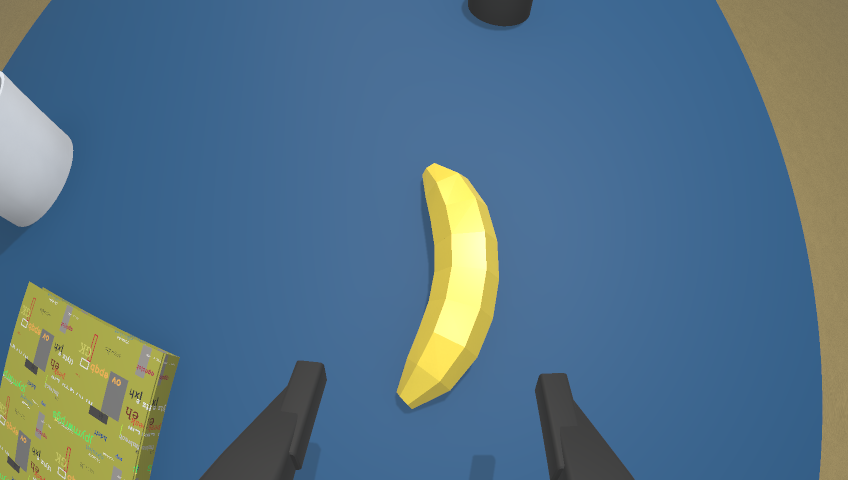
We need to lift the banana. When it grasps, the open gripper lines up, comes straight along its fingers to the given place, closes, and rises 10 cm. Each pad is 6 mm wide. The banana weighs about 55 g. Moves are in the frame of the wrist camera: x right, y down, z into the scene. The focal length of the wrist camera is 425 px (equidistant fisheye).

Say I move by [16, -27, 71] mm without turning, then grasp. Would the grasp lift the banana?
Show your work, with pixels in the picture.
Open fingertips: [392, 272] and [533, 278]
Their height above the table: 11 mm
Way in: clear.
The fingers overlap it by 27 mm from their tips.
Width at the pads: 31 mm
Once gripped, the pads press on it about 5° from head-on.
Weight: about 55 g
Center of mass: [455, 275]
The pads can hold that.
Answer: Yes

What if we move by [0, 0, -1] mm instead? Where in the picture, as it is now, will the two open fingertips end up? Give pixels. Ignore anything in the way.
[325, 372] and [537, 383]

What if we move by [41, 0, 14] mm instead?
[452, 361] and [630, 361]

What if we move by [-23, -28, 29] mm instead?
[283, 277] and [458, 287]

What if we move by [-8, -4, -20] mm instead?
[282, 377] and [526, 393]

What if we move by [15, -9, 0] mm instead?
[370, 347] and [581, 353]

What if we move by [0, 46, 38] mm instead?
[351, 444] and [507, 452]

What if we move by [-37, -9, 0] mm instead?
[221, 338] and [420, 357]
